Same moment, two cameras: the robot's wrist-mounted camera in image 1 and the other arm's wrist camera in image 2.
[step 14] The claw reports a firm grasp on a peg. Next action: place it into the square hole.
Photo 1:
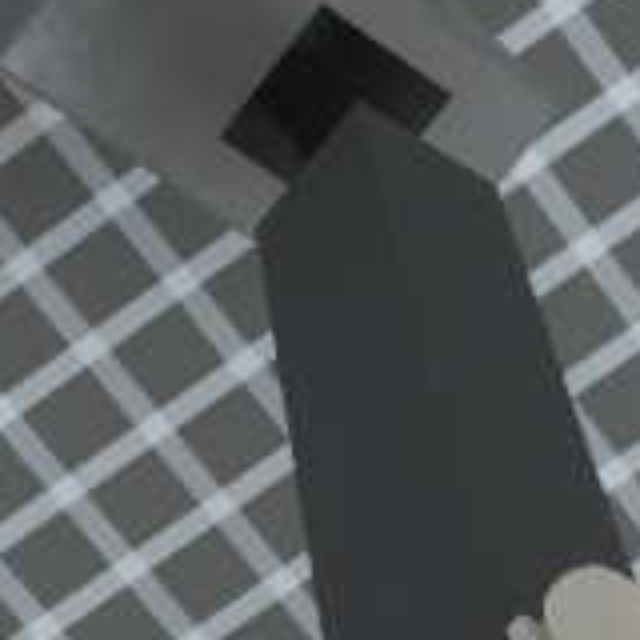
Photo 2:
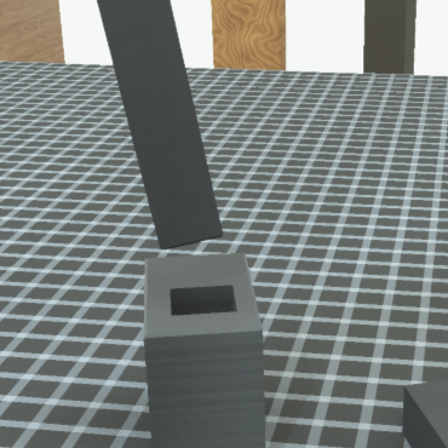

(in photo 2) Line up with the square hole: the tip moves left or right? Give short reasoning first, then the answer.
Tip at (189, 233), square hole at (202, 299)
Gap along the axis ≈ 17.7 mm
Pushed straight in, it lands at (193, 302)
Its miss has a component of 9.3 px left
Scale that way ≈ 4.2 px/mm
Offset = 9.3 / 4.2 = 2.2 mm
Final answer: right
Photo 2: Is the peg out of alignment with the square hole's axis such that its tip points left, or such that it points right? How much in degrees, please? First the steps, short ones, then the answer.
Tip at (189, 233)
50 mm back along its center line: (137, 17)
If it were straight, that would be at (178, 13)
The difference has a component of 40.6 px left
At about 4.79 px/mm, that's 40.6 / 4.79 = 8.5 mm
Its tail end leans asin(8.5 / 50) = 10° that way, so its tip points right
Final answer: right, 10 degrees
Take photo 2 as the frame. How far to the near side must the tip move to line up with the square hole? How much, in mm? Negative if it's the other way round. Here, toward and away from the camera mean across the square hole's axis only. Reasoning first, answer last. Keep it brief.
Photo 2: tip at (189, 233), square hole at (202, 299)
Photo 1: tip at (373, 203), square hole at (335, 116)
Let g be the gap along the axis, d the offset away from photo 2's camera, and s the offset to the right in photo 2
s ≈ -2.2 mm
In photo 2 it looks 15.5 mm out along the axis: 0.91 g + 0.42 d = 15.5
In photo 1 it looks 7.9 mm out along the axis: 0.35 g - 0.9 d - 0.26 s = 7.9
Solving: g = 17.6 mm, d = -1.3 mm
Final answer: -1.3
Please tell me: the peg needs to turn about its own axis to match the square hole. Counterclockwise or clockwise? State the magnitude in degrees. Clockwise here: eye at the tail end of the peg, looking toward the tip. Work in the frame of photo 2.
clockwise, 3 degrees
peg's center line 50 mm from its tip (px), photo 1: (454, 520)
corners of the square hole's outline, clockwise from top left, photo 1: (322, 2), (454, 95), (348, 227), (217, 138)
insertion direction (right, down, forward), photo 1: [0.00, -0.35, 0.94]
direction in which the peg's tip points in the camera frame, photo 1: [0.09, -0.48, 0.87]
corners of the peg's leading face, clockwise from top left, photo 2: (160, 230), (214, 217), (220, 237), (164, 250)
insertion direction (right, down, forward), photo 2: [0.00, 0.92, 0.40]
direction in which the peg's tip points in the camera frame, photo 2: [0.17, 0.89, 0.42]
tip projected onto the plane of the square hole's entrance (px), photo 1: (331, 143)
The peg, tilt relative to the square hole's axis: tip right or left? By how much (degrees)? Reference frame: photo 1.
right, 6 degrees
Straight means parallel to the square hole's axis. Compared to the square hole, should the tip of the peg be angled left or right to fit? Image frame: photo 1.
Left.
